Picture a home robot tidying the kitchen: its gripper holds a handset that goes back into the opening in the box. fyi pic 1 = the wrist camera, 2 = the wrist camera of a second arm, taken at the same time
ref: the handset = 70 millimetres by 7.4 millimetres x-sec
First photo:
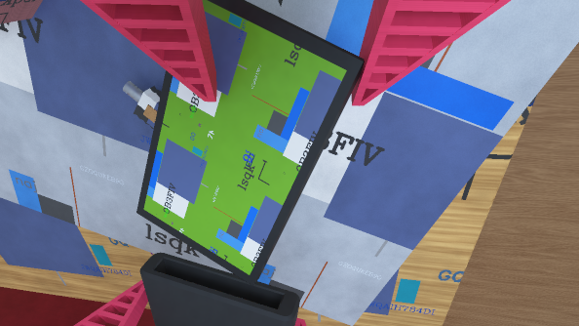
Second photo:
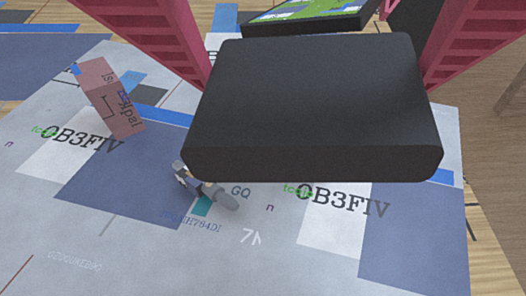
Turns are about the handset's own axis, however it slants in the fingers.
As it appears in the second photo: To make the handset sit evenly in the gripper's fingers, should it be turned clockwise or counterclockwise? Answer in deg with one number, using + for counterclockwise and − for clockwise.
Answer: -22
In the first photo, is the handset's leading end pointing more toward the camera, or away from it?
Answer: away
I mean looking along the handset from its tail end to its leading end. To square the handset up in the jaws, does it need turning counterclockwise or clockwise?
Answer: counterclockwise
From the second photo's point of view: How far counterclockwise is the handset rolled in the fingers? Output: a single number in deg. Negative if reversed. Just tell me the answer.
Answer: 22
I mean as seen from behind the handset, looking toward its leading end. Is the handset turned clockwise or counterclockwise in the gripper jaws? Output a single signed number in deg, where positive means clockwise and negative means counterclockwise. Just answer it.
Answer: 22
